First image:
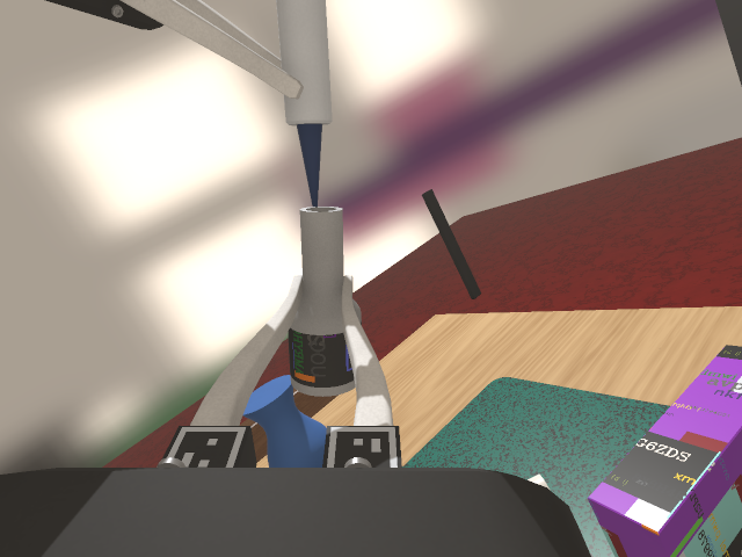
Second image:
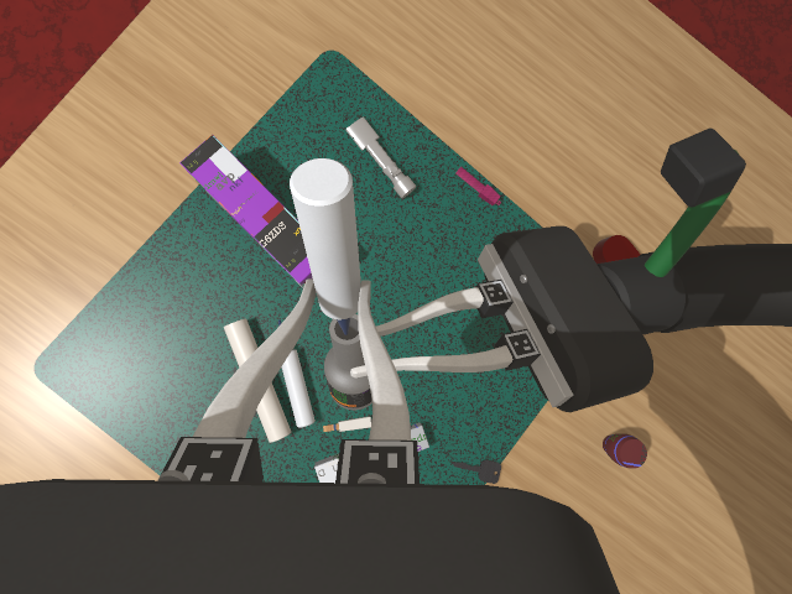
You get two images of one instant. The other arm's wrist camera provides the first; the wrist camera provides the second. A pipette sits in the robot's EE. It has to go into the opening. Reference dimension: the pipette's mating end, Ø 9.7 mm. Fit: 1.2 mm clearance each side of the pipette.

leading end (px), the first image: (315, 207)
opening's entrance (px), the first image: (321, 209)
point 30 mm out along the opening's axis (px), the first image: (318, 128)
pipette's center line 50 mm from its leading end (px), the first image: (305, 68)
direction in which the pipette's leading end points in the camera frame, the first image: [0.04, 0.96, 0.27]
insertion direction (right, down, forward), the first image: [0.00, 0.96, 0.28]
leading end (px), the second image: (346, 333)
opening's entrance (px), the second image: (347, 328)
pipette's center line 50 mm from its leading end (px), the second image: (336, 276)
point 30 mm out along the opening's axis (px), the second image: (342, 294)
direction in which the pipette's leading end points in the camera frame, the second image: [-0.02, 0.48, 0.88]
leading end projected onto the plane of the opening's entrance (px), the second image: (346, 333)
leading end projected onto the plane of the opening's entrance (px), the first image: (315, 208)

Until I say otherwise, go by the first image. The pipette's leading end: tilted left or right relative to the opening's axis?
right

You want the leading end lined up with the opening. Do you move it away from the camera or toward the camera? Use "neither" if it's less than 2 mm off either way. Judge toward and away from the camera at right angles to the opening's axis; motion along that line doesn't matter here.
neither

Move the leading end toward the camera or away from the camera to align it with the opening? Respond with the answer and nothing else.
toward

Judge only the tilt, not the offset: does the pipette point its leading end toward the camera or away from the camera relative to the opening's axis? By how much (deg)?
toward, 1°

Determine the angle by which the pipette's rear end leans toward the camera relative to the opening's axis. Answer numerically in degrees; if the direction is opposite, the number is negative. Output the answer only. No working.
-1

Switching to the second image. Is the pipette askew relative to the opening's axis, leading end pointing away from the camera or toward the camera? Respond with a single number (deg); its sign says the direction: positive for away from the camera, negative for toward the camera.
2

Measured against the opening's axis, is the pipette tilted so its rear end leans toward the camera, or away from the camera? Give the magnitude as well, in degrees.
toward, 2°
